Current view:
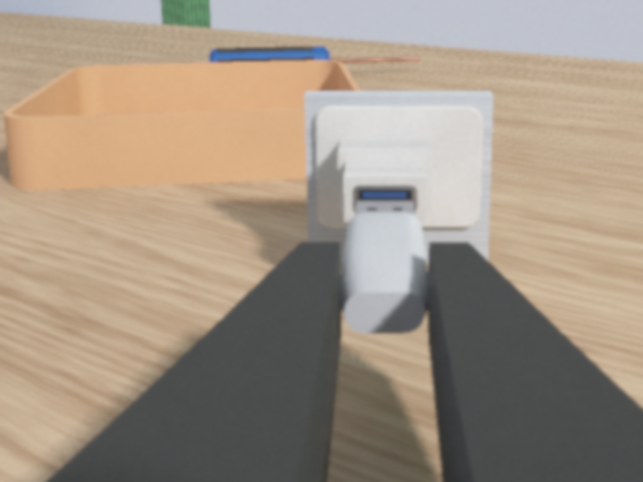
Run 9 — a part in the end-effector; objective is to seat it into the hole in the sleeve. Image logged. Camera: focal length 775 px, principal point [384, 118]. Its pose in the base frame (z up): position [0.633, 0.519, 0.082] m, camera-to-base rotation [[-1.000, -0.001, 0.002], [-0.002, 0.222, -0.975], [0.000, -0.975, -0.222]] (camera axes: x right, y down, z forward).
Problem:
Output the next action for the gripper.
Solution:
It's lined up and straight, so guide it straight in.
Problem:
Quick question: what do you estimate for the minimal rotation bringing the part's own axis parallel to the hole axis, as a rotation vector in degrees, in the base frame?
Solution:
[0, 0, 0]
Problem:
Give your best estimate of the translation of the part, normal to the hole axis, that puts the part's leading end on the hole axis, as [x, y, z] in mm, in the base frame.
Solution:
[0.0, 0.0, 0.0]
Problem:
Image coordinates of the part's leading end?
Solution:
[384, 210]
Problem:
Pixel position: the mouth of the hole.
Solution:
[384, 199]
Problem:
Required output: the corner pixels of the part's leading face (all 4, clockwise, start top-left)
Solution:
[356, 200], [413, 200], [412, 220], [356, 220]
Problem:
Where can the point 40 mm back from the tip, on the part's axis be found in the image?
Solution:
[384, 293]
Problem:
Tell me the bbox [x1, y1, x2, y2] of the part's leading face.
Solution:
[356, 200, 413, 220]
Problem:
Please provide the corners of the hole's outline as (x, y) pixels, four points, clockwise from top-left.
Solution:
[357, 189], [412, 189], [412, 210], [357, 210]
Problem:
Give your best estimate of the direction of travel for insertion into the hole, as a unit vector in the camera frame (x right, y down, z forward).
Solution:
[0.00, -0.22, 0.98]
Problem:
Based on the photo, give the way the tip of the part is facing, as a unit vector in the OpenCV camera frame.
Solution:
[0.00, -0.22, 0.97]
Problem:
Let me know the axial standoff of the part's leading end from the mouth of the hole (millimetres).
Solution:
6.9 mm
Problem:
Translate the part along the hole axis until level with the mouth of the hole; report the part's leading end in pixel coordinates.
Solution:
[384, 199]
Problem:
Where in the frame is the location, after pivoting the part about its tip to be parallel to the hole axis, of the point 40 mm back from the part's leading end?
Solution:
[384, 293]
